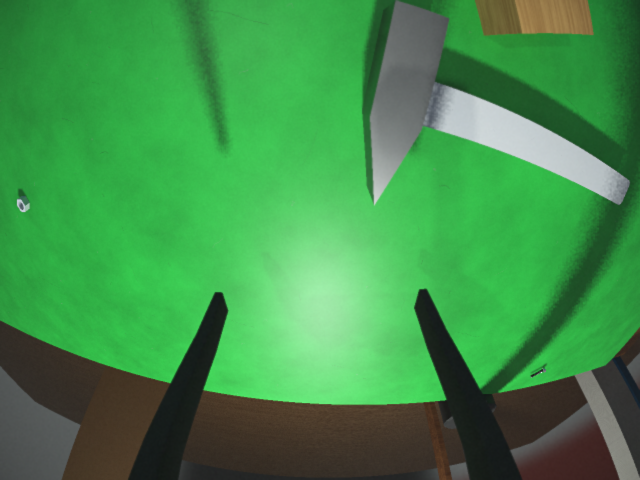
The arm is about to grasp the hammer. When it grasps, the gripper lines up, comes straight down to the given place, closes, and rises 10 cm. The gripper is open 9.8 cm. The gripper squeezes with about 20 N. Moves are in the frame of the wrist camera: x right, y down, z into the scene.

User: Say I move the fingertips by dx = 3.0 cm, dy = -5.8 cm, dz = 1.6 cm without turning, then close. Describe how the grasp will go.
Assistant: It swings in the fingers, since they grip too far from its center of mass.
